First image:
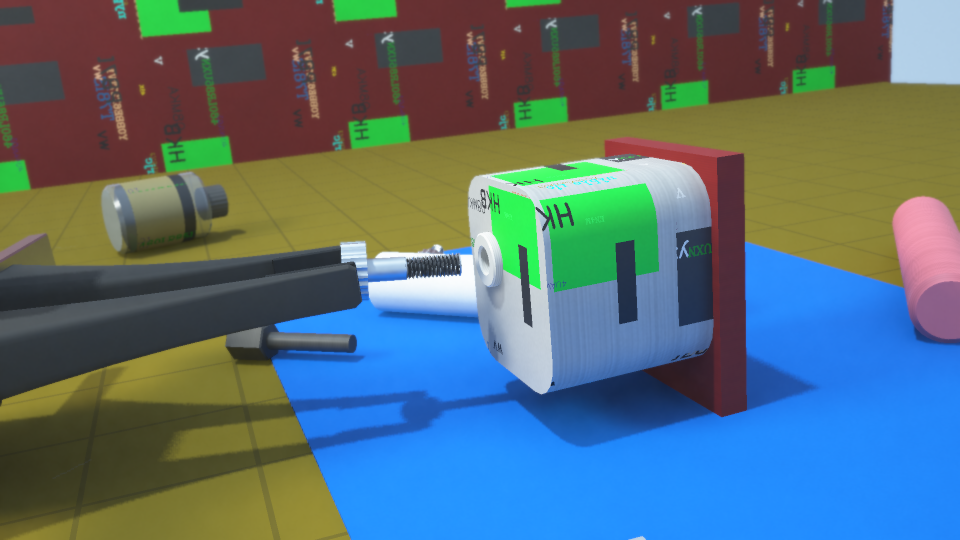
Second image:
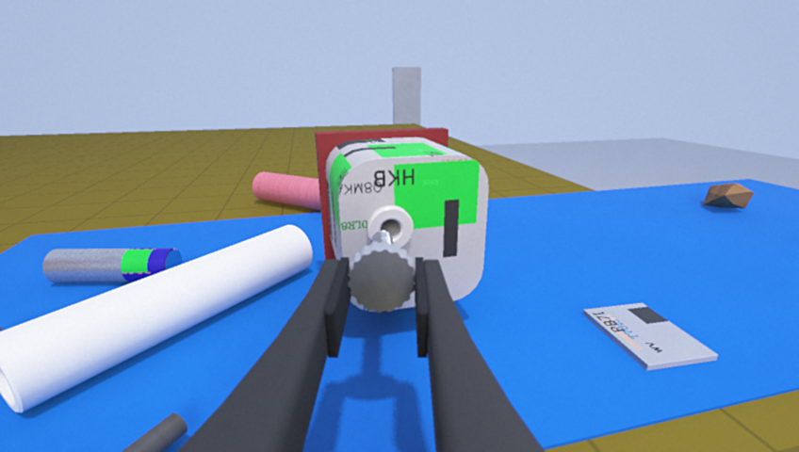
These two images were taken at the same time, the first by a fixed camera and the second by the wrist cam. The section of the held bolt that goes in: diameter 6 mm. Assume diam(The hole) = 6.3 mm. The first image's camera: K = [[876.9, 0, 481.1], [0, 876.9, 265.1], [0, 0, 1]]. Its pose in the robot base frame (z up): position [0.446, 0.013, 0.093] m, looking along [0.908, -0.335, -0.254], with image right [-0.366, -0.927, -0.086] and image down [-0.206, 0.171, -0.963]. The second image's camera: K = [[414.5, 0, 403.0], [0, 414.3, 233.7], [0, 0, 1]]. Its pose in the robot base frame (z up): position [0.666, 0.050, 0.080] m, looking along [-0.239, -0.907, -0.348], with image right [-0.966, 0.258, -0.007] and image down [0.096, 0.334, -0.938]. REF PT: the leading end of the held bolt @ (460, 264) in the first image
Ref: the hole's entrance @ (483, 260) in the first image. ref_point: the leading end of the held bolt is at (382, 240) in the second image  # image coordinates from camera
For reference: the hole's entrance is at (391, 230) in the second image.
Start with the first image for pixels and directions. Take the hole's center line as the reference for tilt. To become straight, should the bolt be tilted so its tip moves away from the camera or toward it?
It should be tilted so its tip moves away from the camera.
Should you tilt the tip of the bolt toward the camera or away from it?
away
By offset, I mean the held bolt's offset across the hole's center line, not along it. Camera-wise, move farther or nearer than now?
Nearer
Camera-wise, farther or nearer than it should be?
Farther
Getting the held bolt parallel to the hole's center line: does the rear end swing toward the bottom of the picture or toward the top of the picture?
Down
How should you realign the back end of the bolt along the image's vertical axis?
Tilt it down
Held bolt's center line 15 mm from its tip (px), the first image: (399, 268)
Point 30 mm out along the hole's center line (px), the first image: (364, 282)
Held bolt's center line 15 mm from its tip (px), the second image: (382, 258)
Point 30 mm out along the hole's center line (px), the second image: (422, 273)
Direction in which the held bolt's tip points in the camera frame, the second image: [-0.05, -0.29, 0.96]
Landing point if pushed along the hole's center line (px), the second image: (378, 234)
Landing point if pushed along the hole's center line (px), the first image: (478, 261)
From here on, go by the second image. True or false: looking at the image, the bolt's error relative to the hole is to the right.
False
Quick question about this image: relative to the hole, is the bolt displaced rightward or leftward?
It's displaced leftward.
